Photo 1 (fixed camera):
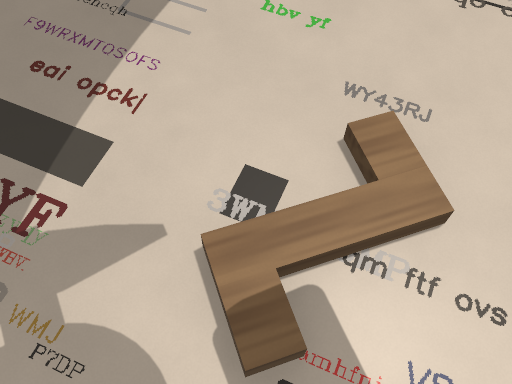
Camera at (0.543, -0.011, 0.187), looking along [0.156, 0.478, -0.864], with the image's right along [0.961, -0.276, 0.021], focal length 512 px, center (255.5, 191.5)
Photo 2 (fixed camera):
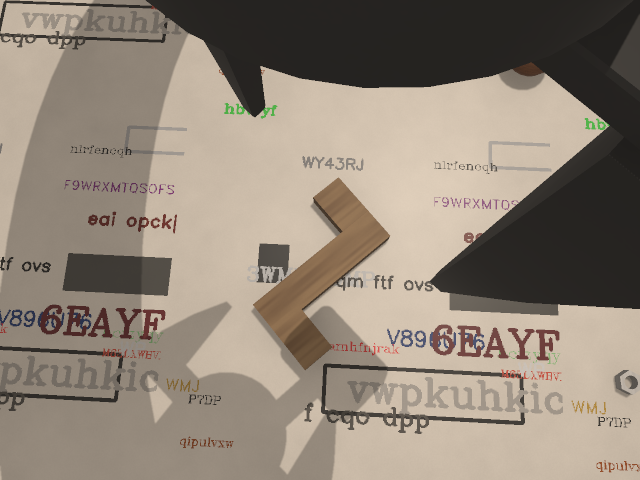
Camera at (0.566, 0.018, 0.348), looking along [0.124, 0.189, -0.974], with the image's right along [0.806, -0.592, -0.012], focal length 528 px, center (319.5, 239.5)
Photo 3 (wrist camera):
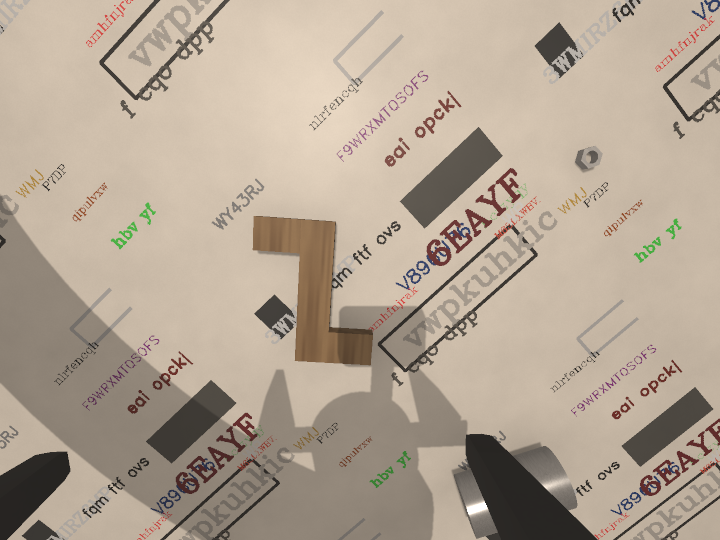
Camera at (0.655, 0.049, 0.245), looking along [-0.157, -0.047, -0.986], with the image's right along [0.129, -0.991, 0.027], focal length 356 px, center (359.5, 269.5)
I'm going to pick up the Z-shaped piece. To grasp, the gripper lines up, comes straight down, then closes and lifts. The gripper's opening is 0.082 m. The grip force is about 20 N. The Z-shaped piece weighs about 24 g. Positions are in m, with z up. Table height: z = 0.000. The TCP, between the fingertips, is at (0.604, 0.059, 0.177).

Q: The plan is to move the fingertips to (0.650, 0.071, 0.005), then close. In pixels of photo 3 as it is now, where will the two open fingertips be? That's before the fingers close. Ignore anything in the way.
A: (254, 216) and (378, 213)

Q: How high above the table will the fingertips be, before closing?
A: 0.005 m

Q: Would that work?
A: No
